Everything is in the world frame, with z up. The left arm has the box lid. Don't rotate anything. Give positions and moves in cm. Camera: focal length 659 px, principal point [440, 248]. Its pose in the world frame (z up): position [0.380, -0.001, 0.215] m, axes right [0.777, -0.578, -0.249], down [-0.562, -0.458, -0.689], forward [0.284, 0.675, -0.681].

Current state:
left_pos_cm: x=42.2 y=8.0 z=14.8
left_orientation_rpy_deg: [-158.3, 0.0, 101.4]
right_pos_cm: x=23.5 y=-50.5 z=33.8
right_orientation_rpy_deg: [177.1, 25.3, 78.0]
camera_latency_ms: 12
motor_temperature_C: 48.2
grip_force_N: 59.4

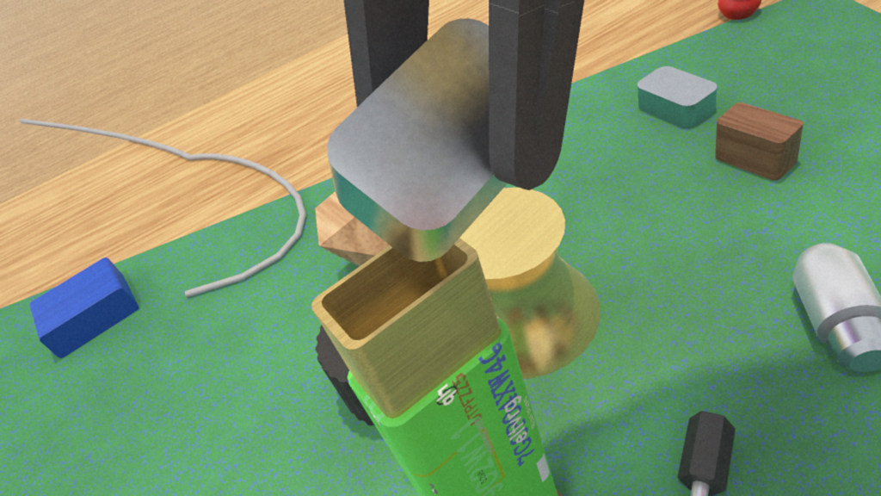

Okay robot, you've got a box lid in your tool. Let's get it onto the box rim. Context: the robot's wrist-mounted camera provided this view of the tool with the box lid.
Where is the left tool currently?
x=42.2 y=8.0 z=14.8
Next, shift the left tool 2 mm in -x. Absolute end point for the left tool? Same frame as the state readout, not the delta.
x=42.0 y=8.0 z=14.8
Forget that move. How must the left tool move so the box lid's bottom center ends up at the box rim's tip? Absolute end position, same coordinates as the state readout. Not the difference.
x=40.5 y=8.1 z=13.0
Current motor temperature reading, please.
48.2 C
